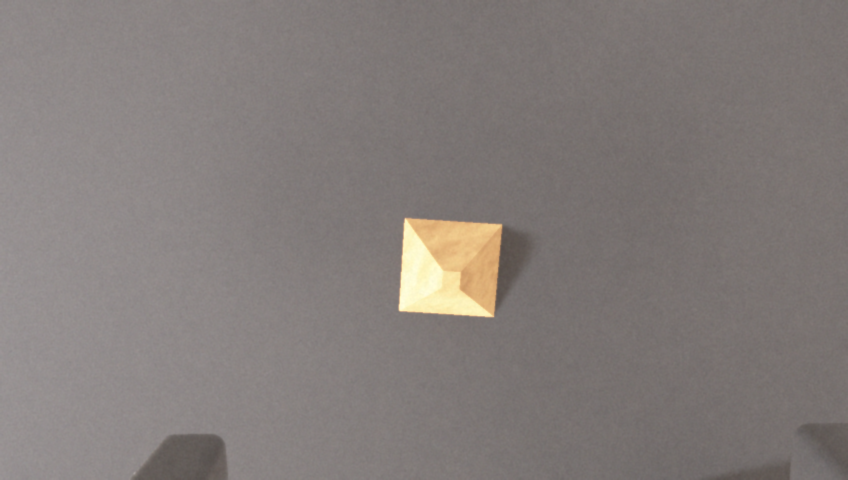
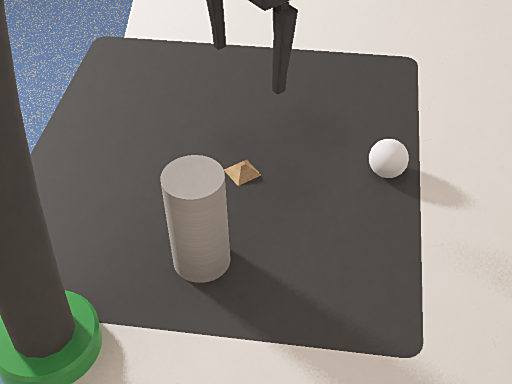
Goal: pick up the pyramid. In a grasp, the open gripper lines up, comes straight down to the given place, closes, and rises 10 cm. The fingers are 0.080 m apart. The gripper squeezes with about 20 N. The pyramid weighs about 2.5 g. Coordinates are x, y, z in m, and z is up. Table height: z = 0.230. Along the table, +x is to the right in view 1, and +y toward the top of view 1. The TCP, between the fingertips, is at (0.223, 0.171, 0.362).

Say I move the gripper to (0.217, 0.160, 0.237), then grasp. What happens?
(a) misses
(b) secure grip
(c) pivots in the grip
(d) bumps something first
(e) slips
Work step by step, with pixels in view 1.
Open fingertips: (310, 286) and (584, 281)
Their height above the table: 0.007 m
Way in: clear.
The fingers overlap it by 0.006 m from their tips.
They meet a corner or a slope.
That's too steep for friction to hold.
Answer: e

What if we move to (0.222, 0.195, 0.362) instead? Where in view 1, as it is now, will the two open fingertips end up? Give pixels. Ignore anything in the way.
(213, 306) and (806, 295)

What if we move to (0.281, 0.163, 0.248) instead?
(536, 289) and (824, 283)
